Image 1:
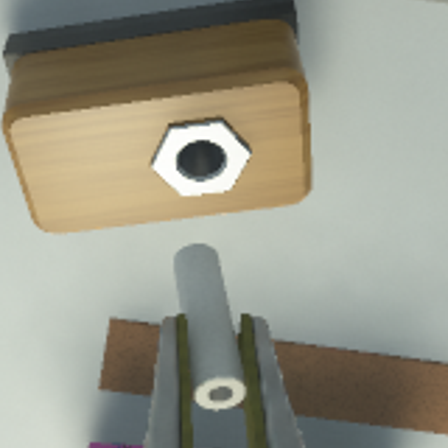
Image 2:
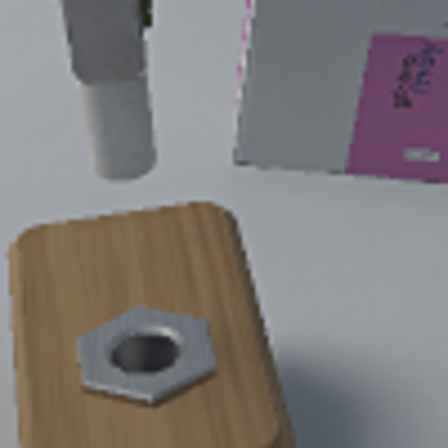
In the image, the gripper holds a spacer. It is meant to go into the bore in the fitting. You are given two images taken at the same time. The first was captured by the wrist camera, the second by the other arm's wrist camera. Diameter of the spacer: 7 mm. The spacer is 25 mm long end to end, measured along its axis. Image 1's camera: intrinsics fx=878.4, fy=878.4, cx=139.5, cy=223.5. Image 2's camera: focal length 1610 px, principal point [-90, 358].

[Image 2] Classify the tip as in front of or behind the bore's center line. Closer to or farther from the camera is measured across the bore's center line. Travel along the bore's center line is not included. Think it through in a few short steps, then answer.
Image 2: tip at [124, 161], bore at [145, 349]
Image 1: tip at [195, 260], bore at [201, 161]
Let g be the gap along the axis, d the offset away from image 2's camera, and s the offset to the right in image 2
s ≈ 0.2 mm
In image 2 it looks 20.2 mm out along the axis: 0.78 g + 0.62 d = 20.2
In image 1 it looks -2.1 mm across the axis (right is positive): -1.0 d - 0.02 s = -2.1
Solving: g = 24.2 mm, d = 2.1 mm
=> behind

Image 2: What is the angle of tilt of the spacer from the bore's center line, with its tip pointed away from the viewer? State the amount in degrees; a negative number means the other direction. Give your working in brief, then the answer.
Tip at [124, 161]
10 mm back along its center line: [113, 83]
If it were straight, that would be at [114, 79]
The difference has a component of 3.9 px toward the viewer
At about 4.75 px/mm, that's 3.9 / 4.75 = 0.8 mm
Its tail end leans asin(0.8 / 10) = 5° that way, so its tip points away from the viewer
=> 5
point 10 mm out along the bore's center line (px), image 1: [204, 199]
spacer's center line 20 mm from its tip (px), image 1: [215, 364]
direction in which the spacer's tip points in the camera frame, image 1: [-0.08, -0.67, 0.74]
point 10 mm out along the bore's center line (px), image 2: [136, 279]
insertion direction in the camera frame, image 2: [0.18, 0.77, 0.61]
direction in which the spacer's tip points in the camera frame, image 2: [0.20, 0.72, 0.67]
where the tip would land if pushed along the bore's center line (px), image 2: [145, 338]
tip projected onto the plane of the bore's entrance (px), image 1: [189, 161]
